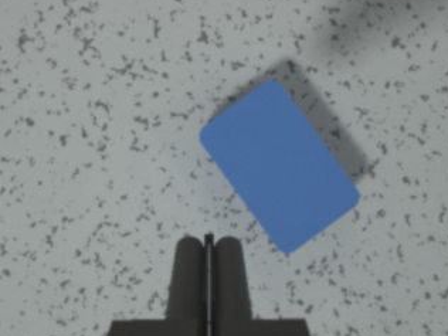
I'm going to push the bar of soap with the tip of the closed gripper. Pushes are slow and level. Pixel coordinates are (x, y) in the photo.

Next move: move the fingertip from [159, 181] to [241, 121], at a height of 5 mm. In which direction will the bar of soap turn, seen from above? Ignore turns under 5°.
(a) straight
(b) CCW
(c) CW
c

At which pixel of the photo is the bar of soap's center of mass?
[276, 164]

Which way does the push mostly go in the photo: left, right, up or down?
right
